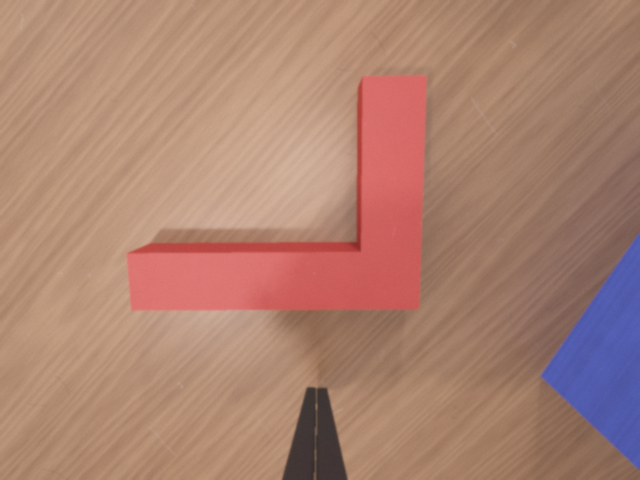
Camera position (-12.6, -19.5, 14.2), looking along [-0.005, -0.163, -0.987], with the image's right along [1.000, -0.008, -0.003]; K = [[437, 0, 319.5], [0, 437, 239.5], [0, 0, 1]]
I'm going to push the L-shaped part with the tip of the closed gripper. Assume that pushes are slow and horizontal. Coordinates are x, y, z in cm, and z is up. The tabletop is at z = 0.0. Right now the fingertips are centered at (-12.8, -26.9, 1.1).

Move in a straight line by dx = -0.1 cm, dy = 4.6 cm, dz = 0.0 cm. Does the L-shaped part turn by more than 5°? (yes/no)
no

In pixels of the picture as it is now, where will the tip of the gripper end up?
(312, 260)

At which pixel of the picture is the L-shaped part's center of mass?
(316, 236)
